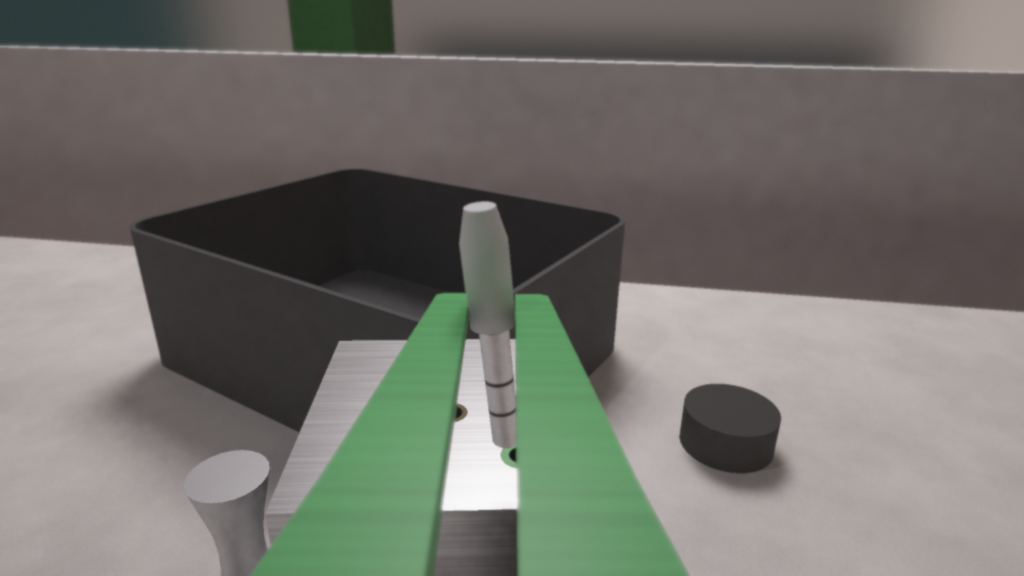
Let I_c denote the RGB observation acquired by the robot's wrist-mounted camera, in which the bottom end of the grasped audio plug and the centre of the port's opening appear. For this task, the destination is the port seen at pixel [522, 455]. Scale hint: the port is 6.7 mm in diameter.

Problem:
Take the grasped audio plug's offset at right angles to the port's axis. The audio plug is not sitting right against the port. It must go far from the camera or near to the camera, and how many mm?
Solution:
Far from the camera, by 10 mm.
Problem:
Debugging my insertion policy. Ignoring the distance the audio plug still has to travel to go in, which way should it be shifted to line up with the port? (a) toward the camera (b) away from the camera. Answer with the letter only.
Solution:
b
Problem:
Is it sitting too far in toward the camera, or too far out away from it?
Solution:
Too far in toward the camera
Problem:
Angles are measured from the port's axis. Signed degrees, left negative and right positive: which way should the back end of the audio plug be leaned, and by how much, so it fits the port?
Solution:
+6°
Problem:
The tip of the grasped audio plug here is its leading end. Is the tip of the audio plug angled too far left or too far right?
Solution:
Too far right
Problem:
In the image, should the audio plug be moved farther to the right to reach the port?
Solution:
Yes
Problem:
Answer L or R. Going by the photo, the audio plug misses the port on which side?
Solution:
L
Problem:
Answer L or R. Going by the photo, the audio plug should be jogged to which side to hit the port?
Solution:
R
